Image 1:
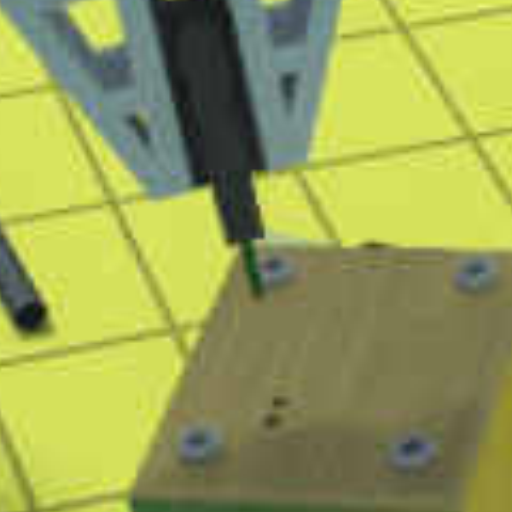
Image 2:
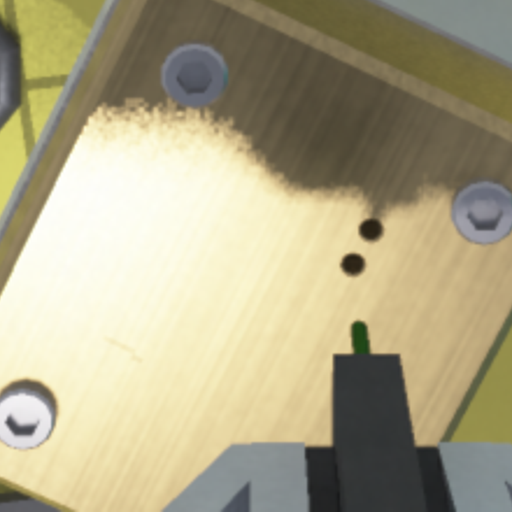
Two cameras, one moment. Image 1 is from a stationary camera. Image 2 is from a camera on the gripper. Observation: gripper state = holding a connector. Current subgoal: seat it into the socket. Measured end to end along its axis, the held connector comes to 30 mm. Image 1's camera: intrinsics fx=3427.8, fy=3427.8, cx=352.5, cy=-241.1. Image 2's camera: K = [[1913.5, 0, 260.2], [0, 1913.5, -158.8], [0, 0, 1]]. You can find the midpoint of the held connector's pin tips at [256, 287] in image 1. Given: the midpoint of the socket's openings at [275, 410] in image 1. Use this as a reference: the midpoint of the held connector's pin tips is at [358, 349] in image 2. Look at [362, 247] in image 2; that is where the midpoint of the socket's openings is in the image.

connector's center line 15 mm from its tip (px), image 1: [223, 150]
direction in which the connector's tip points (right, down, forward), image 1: [0.18, 0.86, 0.47]
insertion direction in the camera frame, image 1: [0.18, 0.86, 0.47]
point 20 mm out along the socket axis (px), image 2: [382, 387]
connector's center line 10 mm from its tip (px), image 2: [368, 432]
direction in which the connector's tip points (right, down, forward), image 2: [0.00, -0.16, 0.99]
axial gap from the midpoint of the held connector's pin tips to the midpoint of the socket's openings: 13.1 mm
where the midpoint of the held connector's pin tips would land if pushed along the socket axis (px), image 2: [348, 262]
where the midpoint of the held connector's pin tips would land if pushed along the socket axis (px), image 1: [283, 401]
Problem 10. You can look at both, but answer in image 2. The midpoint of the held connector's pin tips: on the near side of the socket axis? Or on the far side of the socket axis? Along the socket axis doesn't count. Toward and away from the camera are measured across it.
far side
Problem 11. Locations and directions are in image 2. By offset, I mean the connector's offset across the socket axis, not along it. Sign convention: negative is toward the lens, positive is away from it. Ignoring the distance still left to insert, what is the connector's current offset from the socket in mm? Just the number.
0.8
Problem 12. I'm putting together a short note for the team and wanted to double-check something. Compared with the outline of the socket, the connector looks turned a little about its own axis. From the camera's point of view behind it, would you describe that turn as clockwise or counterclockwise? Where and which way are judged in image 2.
Counterclockwise
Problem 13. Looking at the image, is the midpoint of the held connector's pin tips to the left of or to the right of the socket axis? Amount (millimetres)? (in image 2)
1.0 mm left
